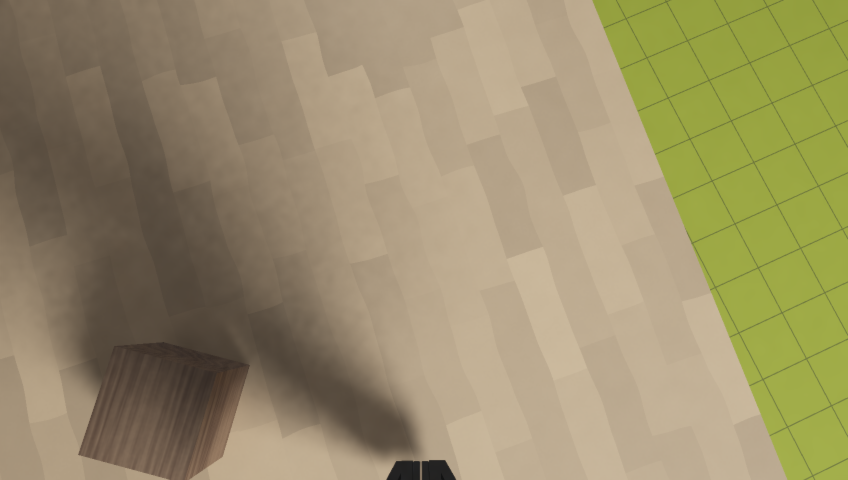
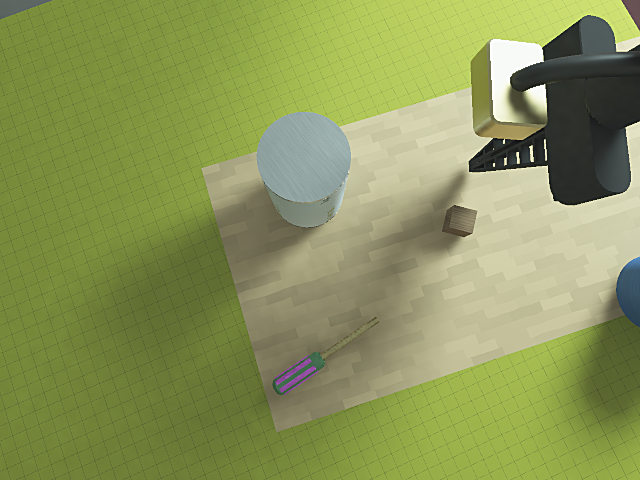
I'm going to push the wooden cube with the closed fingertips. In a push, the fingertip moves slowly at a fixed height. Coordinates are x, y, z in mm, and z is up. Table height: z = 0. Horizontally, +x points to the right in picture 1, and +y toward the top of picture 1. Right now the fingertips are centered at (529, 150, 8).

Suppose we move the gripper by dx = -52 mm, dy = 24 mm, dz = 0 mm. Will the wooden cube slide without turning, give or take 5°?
No

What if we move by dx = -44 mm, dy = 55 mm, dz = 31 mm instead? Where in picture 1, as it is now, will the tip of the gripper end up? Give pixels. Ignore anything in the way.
(200, 227)

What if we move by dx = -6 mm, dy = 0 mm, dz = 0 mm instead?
(395, 477)
